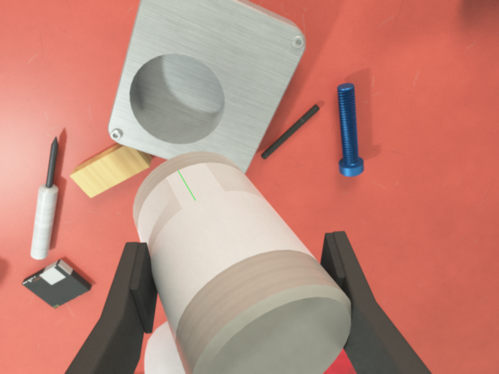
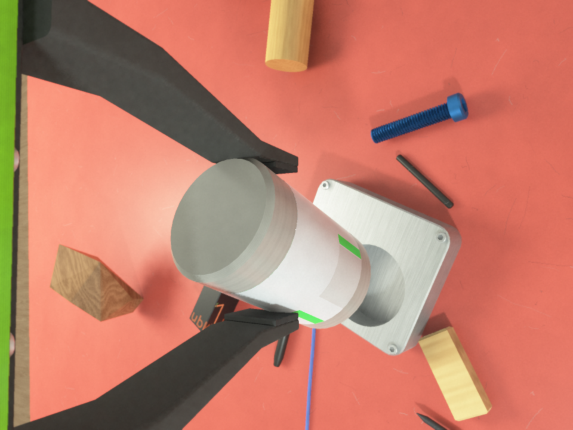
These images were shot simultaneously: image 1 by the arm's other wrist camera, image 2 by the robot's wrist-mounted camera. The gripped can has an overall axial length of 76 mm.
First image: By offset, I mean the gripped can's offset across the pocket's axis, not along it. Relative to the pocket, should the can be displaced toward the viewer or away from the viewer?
Toward the viewer
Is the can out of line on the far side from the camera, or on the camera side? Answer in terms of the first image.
On the far side from the camera, 13 mm.
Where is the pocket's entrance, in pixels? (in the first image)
(177, 101)
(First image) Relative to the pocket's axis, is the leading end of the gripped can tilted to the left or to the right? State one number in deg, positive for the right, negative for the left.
-21
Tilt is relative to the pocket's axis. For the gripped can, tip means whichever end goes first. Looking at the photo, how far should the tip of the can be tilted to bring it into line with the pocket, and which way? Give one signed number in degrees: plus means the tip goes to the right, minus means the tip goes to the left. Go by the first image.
21°
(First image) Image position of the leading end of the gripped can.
(191, 201)
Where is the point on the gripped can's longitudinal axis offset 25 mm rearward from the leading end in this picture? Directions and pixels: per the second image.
(296, 261)
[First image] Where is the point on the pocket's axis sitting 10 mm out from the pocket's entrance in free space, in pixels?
(175, 108)
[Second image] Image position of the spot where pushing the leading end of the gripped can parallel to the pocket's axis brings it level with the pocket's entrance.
(391, 269)
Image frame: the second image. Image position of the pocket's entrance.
(366, 285)
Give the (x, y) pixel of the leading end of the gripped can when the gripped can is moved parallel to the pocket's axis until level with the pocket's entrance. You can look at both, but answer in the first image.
(199, 129)
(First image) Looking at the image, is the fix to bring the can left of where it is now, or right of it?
The fix is to bring it left.
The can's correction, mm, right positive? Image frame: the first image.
-14 mm
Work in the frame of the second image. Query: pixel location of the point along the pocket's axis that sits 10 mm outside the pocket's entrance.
(358, 286)
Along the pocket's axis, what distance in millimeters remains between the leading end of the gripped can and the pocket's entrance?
70 mm
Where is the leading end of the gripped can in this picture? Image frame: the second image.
(325, 278)
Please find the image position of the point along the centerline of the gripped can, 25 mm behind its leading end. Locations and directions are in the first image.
(212, 239)
